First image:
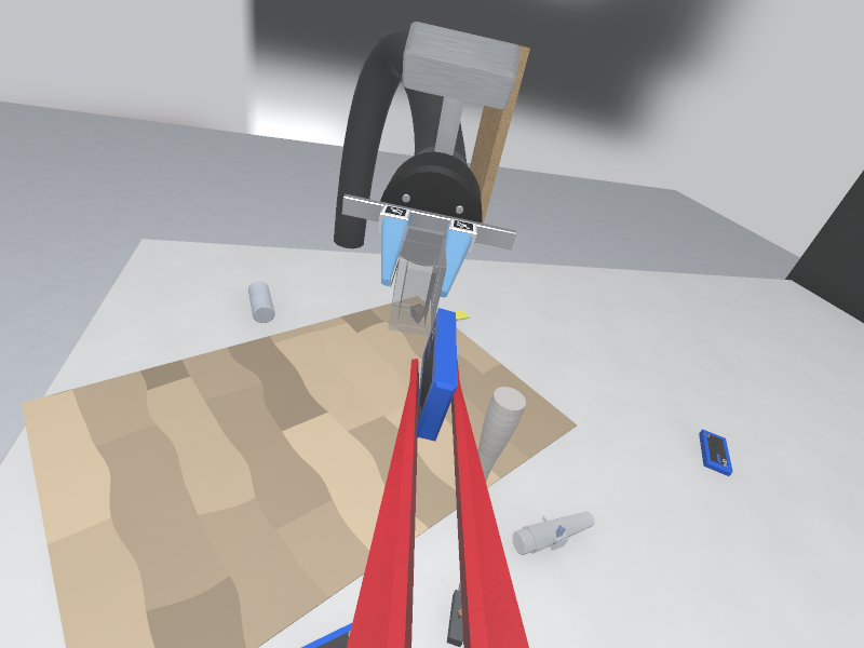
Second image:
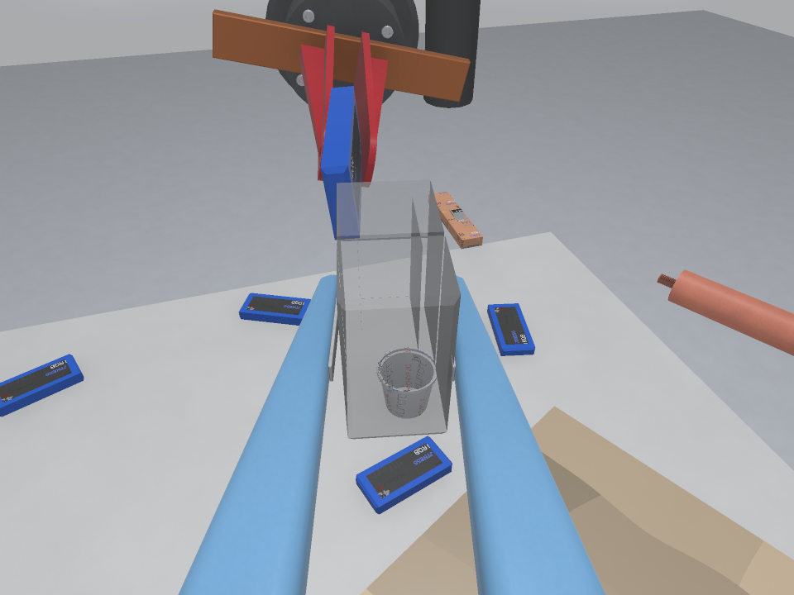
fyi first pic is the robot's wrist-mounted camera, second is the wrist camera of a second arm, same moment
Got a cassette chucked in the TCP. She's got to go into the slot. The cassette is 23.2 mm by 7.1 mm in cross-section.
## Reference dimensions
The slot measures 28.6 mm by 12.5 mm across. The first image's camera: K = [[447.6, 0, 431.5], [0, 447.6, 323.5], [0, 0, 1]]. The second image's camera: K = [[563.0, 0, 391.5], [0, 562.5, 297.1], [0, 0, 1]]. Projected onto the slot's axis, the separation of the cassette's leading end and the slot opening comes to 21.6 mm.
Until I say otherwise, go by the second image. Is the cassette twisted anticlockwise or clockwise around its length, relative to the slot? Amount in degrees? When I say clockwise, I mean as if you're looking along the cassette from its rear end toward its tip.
5 deg clockwise
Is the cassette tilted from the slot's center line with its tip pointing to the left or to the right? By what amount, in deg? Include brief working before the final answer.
Tip at (340, 207)
50 mm back along its center line: (347, 120)
If it were straight, that would be at (340, 130)
The difference has a component of 8.3 px to the right
At about 3.03 px/mm, that's 8.3 / 3.03 = 2.7 mm
Its rear end leans asin(2.7 / 50) = 3° that way, so its tip points to the left
Answer: 3 deg left
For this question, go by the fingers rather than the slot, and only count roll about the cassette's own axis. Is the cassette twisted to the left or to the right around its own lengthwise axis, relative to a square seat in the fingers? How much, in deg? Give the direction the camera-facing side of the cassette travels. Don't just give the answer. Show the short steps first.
Across its tip, its midline runs from (332, 208) to (349, 206)
Square in the fingers, that would run from (332, 206) to (349, 208)
So it's rolled about 17° to the left
Answer: 17 deg left
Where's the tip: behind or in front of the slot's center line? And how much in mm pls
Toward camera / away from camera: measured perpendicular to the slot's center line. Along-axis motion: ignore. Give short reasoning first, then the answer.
The second image: tip at (340, 207), slot at (384, 249)
The first image: tip at (438, 333), slot at (416, 300)
Let g be the gap along the axis, d the offset away from the second image's camera, and s the offset to the right in the second image
s ≈ -10.1 mm
In the second image it looks 12.4 mm out along the axis: 0.57 g - 0.82 d - 0.05 s = 12.4
In the first image it looks 12.8 mm out along the axis: 0.5 g + 0.86 d - 0.12 s = 12.8
Solving: g = 21.9 mm, d = 0.7 mm
Answer: 0.7 mm behind
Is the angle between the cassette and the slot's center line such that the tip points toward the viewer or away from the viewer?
Away
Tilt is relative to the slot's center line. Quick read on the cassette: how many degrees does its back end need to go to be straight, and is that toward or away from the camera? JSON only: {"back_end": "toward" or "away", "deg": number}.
{"back_end": "away", "deg": 4}
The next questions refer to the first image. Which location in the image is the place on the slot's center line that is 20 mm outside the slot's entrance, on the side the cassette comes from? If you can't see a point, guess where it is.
(414, 325)
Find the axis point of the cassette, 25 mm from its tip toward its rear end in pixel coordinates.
(437, 368)
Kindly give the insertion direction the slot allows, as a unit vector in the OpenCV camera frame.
[0.00, -0.55, 0.84]
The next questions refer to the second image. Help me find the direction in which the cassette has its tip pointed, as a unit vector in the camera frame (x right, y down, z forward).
[0.02, 0.69, -0.72]
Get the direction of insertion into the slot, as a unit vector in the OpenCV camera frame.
[0.07, 0.64, -0.77]
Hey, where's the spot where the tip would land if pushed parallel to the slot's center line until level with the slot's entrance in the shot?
(341, 254)
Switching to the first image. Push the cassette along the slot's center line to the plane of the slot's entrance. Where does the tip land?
(438, 305)
